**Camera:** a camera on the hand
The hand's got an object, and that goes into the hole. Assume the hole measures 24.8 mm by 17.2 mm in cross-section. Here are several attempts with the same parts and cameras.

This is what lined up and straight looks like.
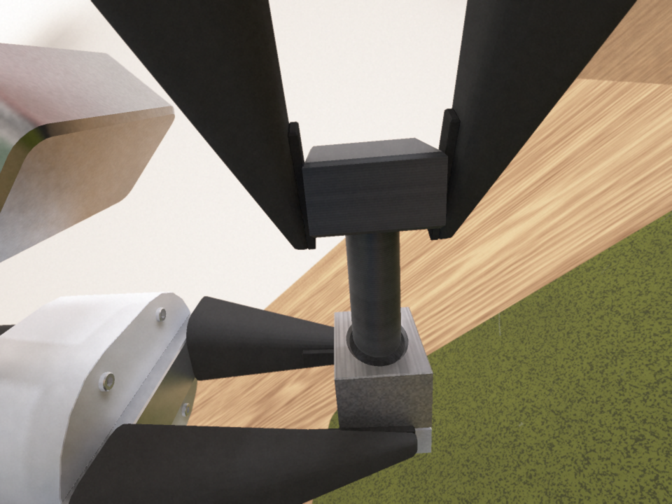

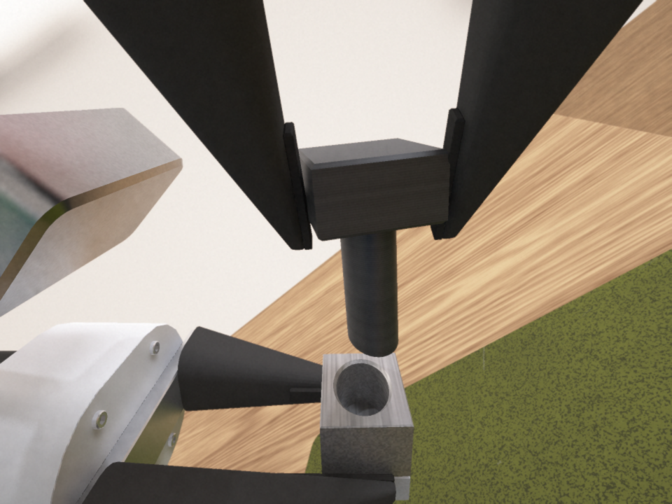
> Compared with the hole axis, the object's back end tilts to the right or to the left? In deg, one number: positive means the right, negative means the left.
-3

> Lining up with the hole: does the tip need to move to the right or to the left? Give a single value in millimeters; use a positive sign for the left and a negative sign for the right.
2.9

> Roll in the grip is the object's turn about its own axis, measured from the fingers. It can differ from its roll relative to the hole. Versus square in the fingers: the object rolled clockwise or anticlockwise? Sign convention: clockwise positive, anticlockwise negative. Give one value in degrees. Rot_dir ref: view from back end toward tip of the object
-12

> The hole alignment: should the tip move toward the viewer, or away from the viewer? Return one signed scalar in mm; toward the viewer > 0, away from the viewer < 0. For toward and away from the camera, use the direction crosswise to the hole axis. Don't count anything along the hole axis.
1.3

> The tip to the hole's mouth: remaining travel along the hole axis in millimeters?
18.4 mm

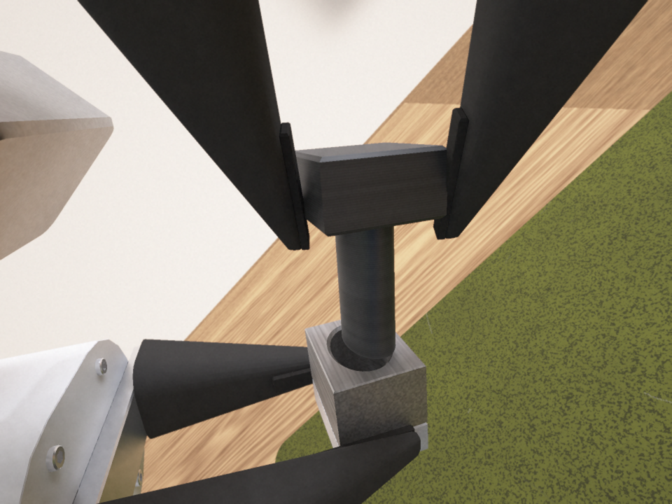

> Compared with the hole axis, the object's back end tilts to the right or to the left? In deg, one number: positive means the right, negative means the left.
2

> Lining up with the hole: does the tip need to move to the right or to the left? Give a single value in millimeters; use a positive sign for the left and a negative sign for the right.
2.9

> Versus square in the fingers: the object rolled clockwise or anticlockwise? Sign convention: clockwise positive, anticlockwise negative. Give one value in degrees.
-19

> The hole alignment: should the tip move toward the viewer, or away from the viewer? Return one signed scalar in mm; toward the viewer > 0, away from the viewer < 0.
0.5

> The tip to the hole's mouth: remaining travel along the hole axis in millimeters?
1.7 mm

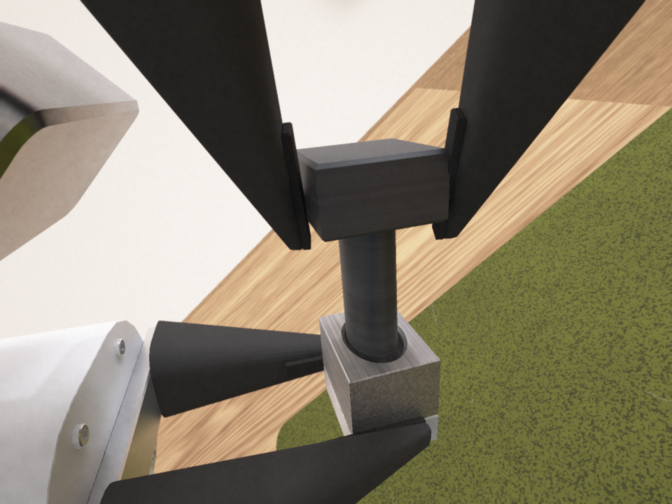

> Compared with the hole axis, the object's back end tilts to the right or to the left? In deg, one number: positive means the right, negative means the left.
-1

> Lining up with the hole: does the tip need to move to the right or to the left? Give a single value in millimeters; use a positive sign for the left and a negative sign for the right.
-0.6

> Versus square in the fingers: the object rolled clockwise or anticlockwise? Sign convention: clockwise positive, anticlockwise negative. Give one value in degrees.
-15

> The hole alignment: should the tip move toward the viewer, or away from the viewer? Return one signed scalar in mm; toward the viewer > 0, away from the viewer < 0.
0.3

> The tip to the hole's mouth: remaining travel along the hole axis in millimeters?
0.2 mm

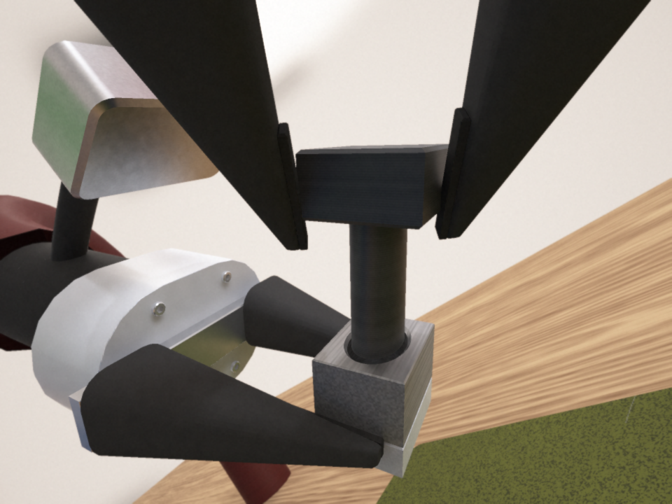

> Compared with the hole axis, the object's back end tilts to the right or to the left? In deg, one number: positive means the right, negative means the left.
0

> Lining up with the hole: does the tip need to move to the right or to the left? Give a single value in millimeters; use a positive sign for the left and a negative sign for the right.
0.1

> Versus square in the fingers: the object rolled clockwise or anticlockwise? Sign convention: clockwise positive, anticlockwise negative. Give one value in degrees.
26

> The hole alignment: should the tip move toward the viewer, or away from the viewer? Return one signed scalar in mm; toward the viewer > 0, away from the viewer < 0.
0.0

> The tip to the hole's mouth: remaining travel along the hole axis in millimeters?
0.2 mm

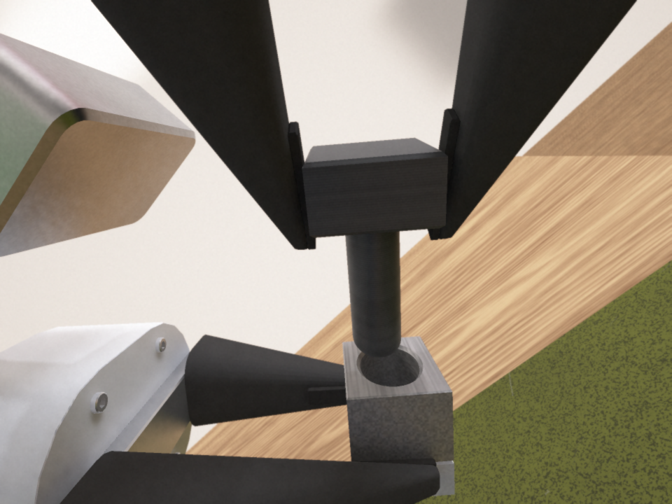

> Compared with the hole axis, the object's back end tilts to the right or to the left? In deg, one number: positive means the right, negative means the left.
1

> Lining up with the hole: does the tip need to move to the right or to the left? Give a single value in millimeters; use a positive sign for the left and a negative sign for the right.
-3.3

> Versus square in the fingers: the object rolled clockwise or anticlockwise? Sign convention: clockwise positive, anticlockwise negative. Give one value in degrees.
0

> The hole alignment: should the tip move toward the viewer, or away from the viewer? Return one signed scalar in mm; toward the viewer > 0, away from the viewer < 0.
6.5

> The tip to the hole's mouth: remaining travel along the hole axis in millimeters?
6.2 mm

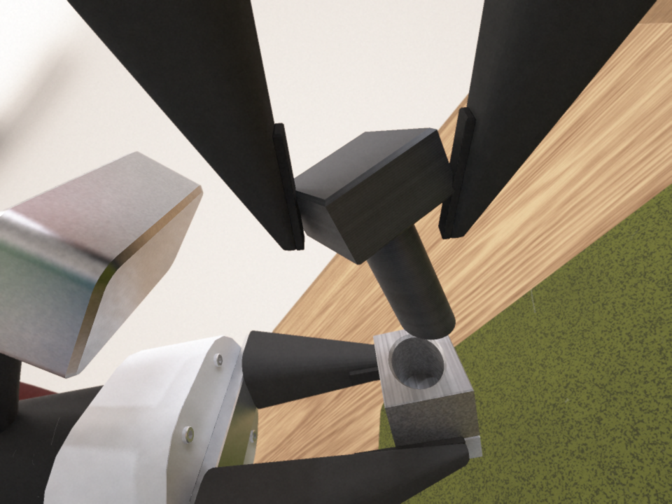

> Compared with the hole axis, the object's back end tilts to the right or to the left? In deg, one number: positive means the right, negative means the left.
-12

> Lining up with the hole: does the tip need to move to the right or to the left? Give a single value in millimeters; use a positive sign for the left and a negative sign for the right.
5.4

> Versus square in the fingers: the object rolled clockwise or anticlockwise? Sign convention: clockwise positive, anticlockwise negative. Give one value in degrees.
-27

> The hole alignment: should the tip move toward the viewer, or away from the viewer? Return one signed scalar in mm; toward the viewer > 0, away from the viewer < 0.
-0.6

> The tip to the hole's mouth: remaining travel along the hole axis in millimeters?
16.7 mm

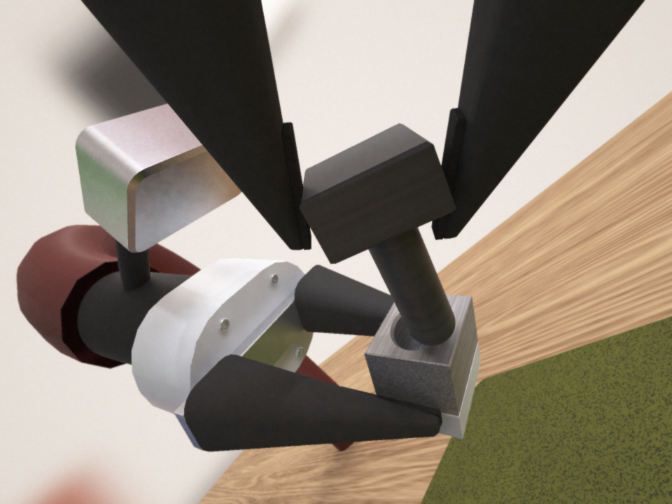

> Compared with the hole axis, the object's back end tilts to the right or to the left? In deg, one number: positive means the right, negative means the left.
-10

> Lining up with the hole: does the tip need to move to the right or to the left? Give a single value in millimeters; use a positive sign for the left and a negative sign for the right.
3.1

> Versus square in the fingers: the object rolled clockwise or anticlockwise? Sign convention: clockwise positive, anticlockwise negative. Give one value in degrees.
-2

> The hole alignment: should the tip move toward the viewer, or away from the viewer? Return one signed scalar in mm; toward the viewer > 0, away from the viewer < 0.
-4.9

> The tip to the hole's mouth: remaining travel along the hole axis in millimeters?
4.1 mm
